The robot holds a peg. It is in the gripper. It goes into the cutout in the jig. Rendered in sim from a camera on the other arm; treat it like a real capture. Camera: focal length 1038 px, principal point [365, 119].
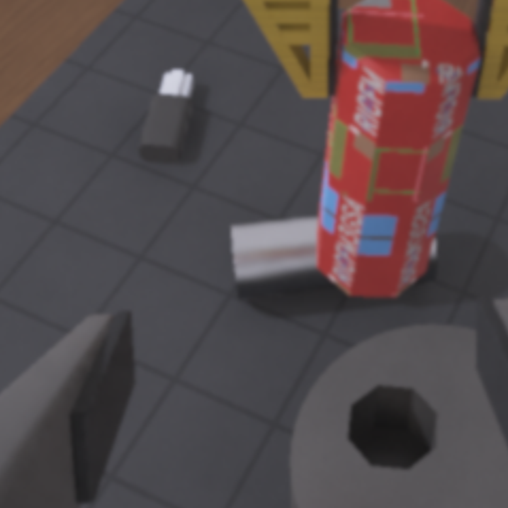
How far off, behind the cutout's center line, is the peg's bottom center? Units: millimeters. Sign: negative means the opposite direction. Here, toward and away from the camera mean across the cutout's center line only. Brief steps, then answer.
Bottom at [370, 253], cutout at [392, 426]
Gap along the axis ≈ 87.4 mm
Pushed straight in, it lands at [358, 422]
Its miss has a component of 0.2 px away from the viewer
Scale that way ≈ 2.99 px/mm
Offset = 0.2 / 2.99 = 0.1 mm
Answer: 0.1
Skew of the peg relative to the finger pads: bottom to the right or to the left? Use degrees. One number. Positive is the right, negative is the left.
-4
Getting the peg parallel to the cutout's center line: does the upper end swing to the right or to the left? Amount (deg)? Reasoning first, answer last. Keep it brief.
Bottom at [370, 253]
50 mm back along its center line: [395, 115]
If it were straight, that would be at [380, 114]
The difference has a component of 15.6 px to the right
At about 4.68 px/mm, that's 15.6 / 4.68 = 3.3 mm
Its upper end leans asin(3.3 / 50) = 4° that way, so its bottom points to the left
Answer: 4 degrees left
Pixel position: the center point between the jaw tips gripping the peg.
[401, 88]
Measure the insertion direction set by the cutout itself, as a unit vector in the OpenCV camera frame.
[-0.04, 0.69, 0.72]
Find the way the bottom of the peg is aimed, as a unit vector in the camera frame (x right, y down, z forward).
[-0.11, 0.68, 0.72]
